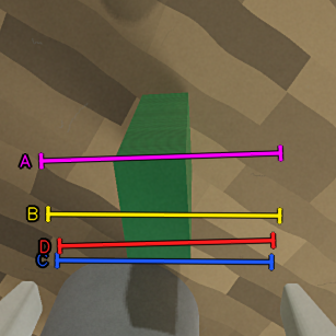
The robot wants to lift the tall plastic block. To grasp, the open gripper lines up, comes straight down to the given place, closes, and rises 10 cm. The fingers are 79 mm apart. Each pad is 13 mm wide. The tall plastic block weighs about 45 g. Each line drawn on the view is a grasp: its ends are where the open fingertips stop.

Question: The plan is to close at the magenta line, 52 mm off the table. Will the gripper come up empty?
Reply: No
